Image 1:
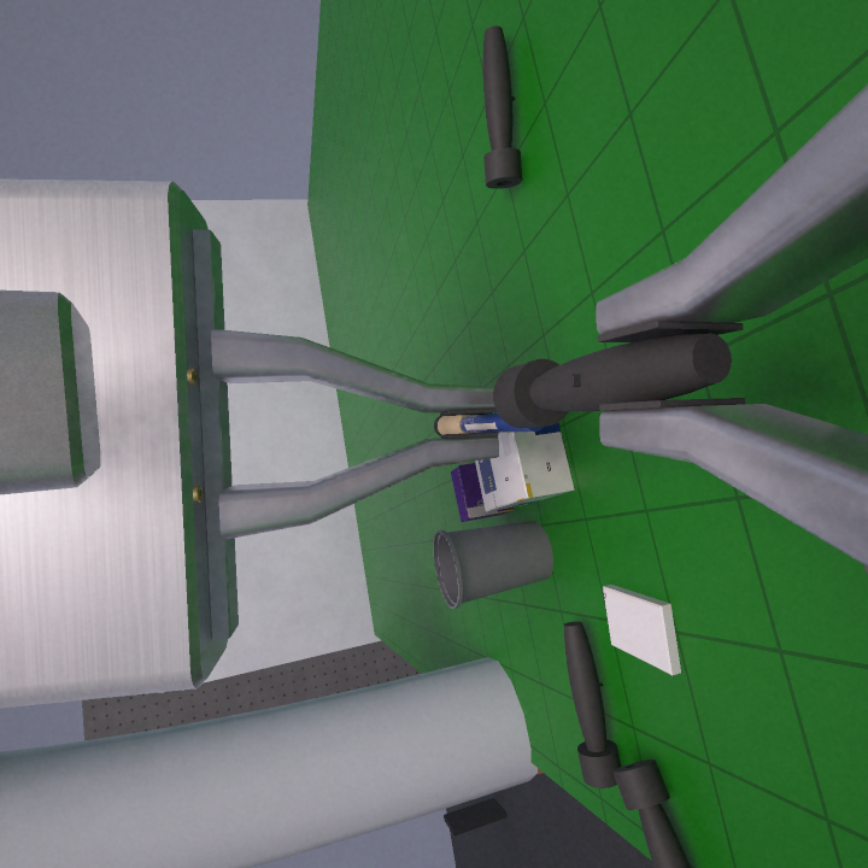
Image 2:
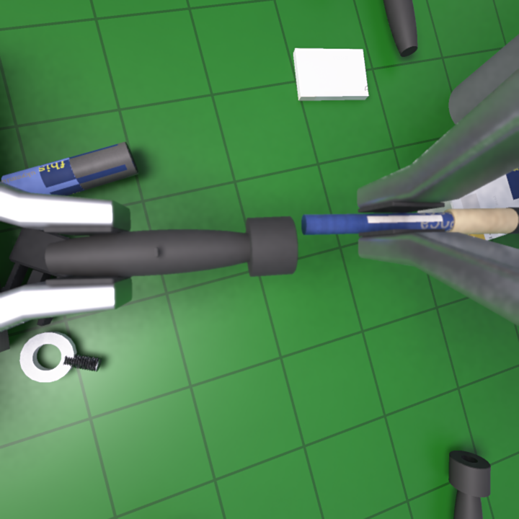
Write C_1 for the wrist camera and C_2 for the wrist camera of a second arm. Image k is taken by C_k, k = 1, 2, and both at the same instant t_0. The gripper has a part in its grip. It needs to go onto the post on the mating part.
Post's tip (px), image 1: (535, 420)
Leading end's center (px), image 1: (520, 397)
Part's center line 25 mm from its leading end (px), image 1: (571, 386)
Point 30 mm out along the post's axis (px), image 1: (597, 416)
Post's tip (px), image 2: (303, 224)
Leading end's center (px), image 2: (291, 245)
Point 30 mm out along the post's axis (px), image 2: (210, 226)
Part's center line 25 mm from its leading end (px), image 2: (206, 249)
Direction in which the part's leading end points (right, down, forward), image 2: [0.99, -0.06, 0.13]
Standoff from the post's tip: 6.2 mm
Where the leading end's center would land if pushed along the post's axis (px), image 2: (311, 244)
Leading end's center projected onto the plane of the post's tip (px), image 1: (510, 398)

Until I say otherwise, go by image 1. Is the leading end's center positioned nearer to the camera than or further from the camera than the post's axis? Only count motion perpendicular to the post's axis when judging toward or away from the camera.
Nearer

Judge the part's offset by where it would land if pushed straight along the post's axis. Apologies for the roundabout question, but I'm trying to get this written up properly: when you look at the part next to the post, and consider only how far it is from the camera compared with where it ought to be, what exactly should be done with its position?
Move it farther from the camera

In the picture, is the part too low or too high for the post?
It's too high in the picture.

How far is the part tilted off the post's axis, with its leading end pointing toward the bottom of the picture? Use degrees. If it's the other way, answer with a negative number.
1
